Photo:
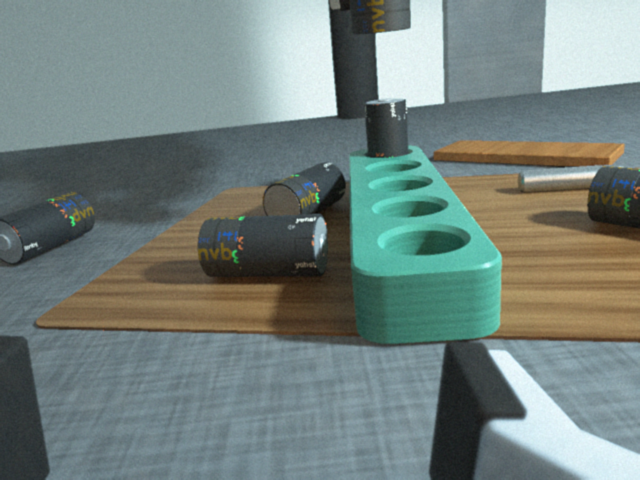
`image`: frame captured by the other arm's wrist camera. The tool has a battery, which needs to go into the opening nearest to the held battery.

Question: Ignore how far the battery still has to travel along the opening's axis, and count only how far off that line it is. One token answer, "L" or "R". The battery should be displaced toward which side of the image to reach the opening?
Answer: R
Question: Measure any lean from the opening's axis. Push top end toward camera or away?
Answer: away
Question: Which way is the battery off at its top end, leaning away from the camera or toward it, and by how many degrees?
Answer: Toward the camera, 3.7°
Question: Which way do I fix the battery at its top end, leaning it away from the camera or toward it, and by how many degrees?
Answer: Away from the camera, 3.7°
